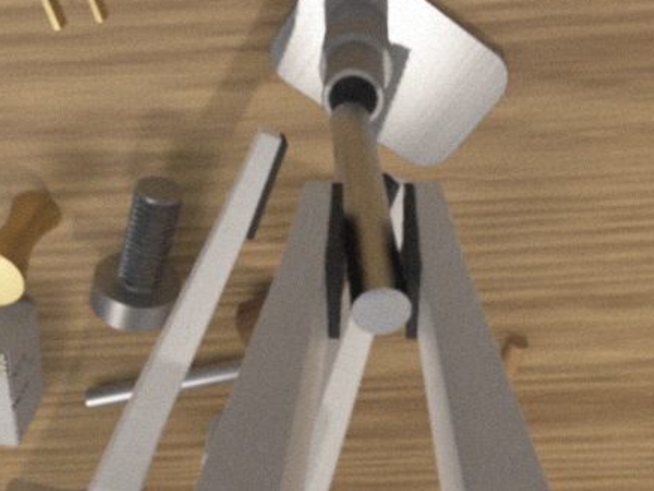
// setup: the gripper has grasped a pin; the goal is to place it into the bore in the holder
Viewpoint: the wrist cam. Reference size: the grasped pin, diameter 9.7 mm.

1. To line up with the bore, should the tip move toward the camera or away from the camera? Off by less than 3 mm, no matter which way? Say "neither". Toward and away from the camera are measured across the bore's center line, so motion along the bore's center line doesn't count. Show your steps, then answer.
Tip at (350, 120), bore at (353, 99)
Gap along the axis ≈ 4.1 mm
Pushed straight in, it lands at (350, 113)
Its miss has a component of 14.4 px away from the camera
Scale that way ≈ 3.81 px/mm
Offset = 14.4 / 3.81 = 3.8 mm
Answer: Toward
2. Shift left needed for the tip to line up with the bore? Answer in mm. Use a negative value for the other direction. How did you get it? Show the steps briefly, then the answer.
Tip at (350, 120), bore at (353, 99)
Gap along the axis ≈ 4.1 mm
Pushed straight in, it lands at (350, 113)
Its miss has a component of 1.7 px left
Scale that way ≈ 4.09 px/mm
Offset = 1.7 / 4.09 = 0.4 mm
Answer: -0.4
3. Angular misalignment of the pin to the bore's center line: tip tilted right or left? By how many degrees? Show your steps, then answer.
Tip at (350, 120)
50 mm back along its center line: (369, 237)
If it were straight, that would be at (342, 237)
The difference has a component of 26.5 px right
At about 5.41 px/mm, that's 26.5 / 5.41 = 4.9 mm
Its back end leans asin(4.9 / 50) = 6° that way, so its tip points left
Answer: Left, 6°
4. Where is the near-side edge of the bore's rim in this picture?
(354, 76)
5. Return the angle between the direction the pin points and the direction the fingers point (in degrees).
6°
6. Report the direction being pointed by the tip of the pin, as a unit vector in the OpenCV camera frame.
[-0.10, -0.58, 0.81]
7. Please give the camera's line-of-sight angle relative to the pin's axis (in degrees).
25°
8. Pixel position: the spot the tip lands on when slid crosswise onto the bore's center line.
(352, 106)
